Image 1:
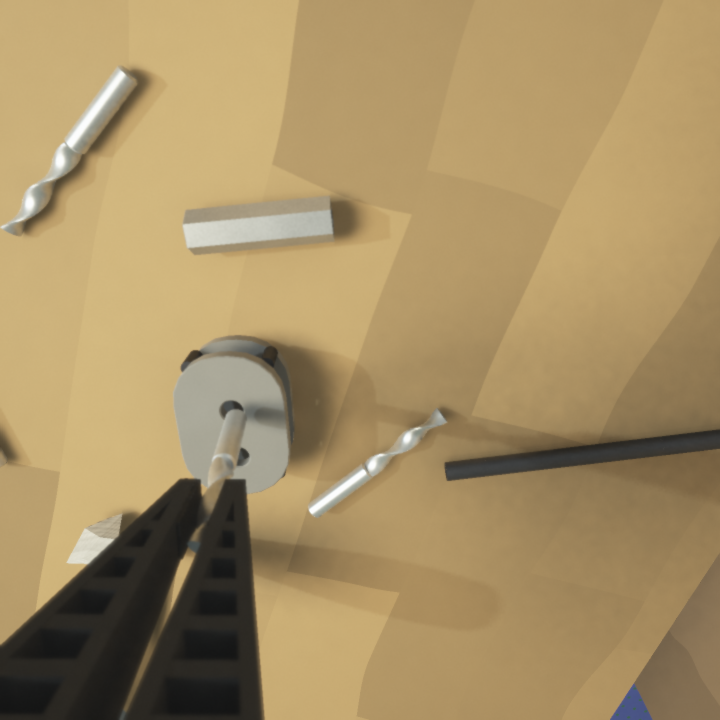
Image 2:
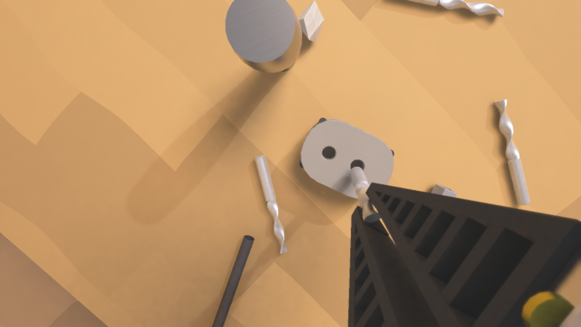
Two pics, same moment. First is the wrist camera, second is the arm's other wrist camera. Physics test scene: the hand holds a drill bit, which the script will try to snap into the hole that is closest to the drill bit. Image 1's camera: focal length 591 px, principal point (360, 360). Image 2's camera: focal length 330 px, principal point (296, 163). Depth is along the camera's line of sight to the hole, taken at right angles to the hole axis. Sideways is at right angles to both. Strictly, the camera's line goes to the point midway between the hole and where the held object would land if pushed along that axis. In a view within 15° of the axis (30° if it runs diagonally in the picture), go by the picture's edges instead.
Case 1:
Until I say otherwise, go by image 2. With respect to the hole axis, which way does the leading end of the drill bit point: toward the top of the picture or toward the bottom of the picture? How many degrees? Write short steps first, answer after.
Leading end at (356, 172)
50 mm back along its center line: (367, 203)
If it were straight, that would be at (371, 197)
The difference has a component of 5.9 px toward the bottom of the picture
At about 2.38 px/mm, that's 5.9 / 2.38 = 2.5 mm
Its tail end leans asin(2.5 / 50) = 3° that way, so its leading end points toward the top of the picture
=> up, 3°
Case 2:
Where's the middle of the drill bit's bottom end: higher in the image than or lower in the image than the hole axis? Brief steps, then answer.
Leading end at (356, 172), hole at (357, 166)
Gap along the axis ≈ 5.0 mm
Pushed straight in, it lands at (355, 170)
Its miss has a component of 3.9 px toward the bottom of the picture
Scale that way ≈ 1.73 px/mm
Offset = 3.9 / 1.73 = 2.3 mm
=> lower
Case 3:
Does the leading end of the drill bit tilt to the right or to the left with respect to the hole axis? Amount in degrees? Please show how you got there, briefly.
Leading end at (356, 172)
50 mm back along its center line: (367, 203)
If it were straight, that would be at (371, 197)
The difference has a component of 3.3 px to the left
At about 2.49 px/mm, that's 3.3 / 2.49 = 1.3 mm
Its tail end leans asin(1.3 / 50) = 1° that way, so its leading end points to the right
=> right, 1°
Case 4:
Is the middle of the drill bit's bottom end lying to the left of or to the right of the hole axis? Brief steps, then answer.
Leading end at (356, 172), hole at (357, 166)
Gap along the axis ≈ 5.0 mm
Pushed straight in, it lands at (355, 170)
Its miss has a component of 1.7 px to the left
Scale that way ≈ 1.78 px/mm
Offset = 1.7 / 1.78 = 1.0 mm
=> left
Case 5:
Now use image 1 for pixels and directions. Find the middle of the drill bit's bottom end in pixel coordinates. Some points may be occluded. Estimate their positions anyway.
(236, 417)
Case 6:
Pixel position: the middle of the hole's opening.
(231, 411)
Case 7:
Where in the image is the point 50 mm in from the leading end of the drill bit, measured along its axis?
(211, 508)
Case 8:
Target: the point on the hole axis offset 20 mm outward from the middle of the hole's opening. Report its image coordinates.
(219, 440)
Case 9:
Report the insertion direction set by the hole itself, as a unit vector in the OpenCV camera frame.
[-0.01, -0.37, 0.93]
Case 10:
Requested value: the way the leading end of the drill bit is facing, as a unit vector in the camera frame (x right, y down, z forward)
[-0.07, -0.37, 0.93]
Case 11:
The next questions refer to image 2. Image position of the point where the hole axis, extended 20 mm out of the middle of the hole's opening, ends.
(362, 174)
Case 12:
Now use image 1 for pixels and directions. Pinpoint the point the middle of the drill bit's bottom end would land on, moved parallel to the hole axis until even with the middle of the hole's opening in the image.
(239, 410)
